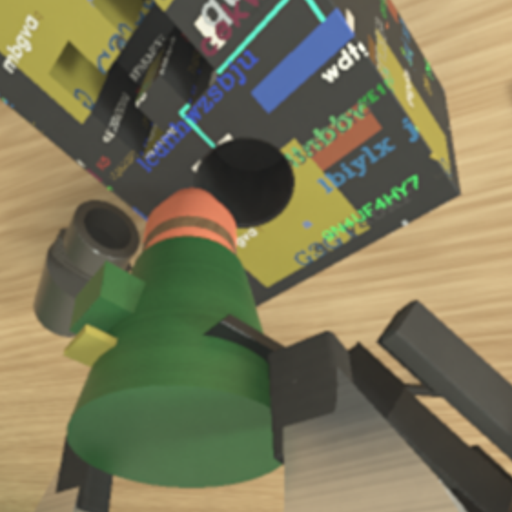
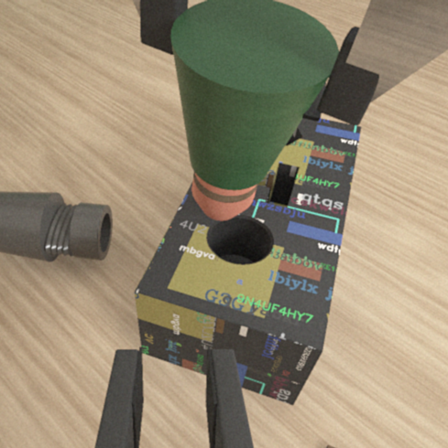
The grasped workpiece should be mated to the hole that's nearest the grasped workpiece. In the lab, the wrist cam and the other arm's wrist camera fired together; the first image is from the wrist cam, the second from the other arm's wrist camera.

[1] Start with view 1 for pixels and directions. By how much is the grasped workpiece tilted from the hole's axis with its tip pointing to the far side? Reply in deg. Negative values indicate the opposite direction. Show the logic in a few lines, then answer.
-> If it were straight, the grasped workpiece would be seen about 39° from end-on
It's seen about 38° from end-on
Its tail end leans 39 - 38 = 1° to the near side, so its tip points to the far side
Answer: 1

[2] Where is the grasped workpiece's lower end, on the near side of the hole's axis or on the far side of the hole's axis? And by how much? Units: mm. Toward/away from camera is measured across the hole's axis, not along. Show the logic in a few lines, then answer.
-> View 1: tip at (191, 212), hole at (243, 186)
View 2: tip at (219, 206), hole at (240, 238)
Let g be the gap along the axis, d the offset away from view 1's camera, and s the offset to the right in view 1
s ≈ -11.7 mm
In view 1 it looks 7.3 mm out along the axis: 0.58 g + 0.81 d + 0.06 s = 7.3
In view 2 it looks 10.9 mm out along the axis: 0.67 g - 0.35 d - 0.66 s = 10.9
Solving: g = 7.2 mm, d = 4.7 mm
Answer: Far side, 4.7 mm

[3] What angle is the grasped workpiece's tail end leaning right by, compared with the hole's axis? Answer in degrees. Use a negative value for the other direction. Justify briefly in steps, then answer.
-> Tip at (191, 212)
50 mm back along its center line: (183, 371)
If it were straight, that would be at (153, 370)
The difference has a component of 29.2 px right
At about 4.79 px/mm, that's 29.2 / 4.79 = 6.1 mm
Its tail end leans asin(6.1 / 50) = 7° that way, so its tip points left
Answer: 7

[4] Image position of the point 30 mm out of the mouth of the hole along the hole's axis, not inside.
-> (228, 271)

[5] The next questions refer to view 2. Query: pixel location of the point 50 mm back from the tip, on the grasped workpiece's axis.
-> (242, 96)

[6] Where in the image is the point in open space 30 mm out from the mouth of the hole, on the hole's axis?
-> (250, 178)

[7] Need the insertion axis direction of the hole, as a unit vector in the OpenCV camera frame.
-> [-0.01, 0.65, 0.76]

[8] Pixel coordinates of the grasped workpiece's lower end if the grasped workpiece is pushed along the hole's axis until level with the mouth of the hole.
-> (218, 219)

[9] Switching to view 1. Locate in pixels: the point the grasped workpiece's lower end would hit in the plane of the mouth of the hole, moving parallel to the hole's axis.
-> (195, 194)

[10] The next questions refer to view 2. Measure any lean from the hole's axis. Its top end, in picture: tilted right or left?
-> right
